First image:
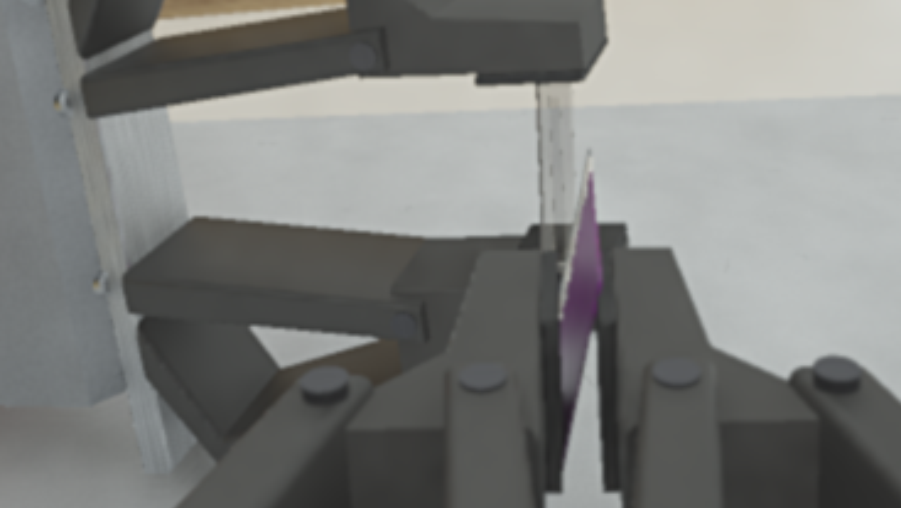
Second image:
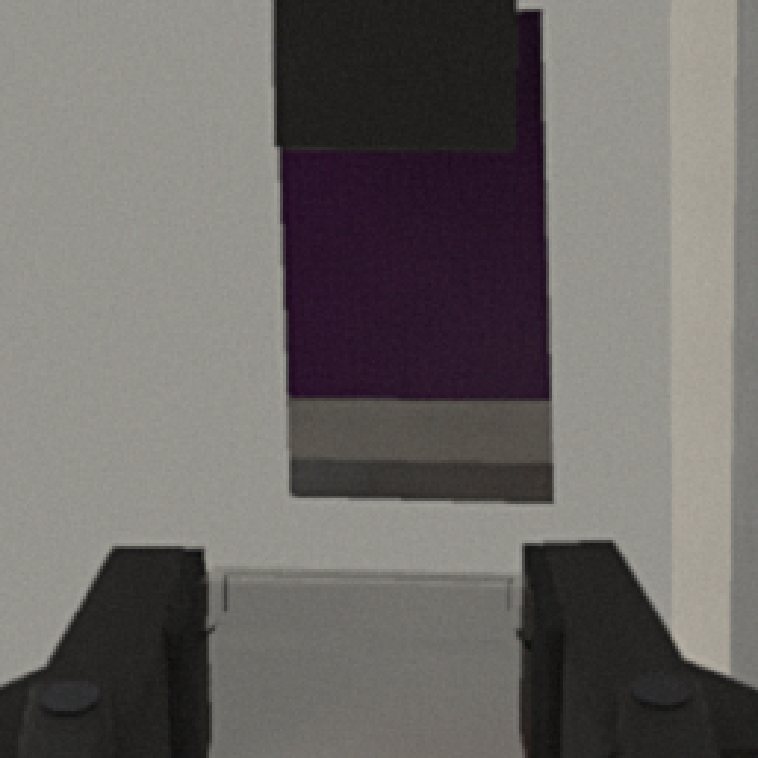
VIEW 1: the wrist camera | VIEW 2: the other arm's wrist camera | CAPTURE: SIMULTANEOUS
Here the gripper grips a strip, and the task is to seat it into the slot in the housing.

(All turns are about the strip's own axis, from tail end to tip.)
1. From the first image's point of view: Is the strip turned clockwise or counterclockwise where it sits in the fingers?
Clockwise
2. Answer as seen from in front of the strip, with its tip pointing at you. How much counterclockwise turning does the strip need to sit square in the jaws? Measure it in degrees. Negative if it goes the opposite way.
-12
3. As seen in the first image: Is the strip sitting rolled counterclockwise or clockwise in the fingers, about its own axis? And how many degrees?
Clockwise, 12°
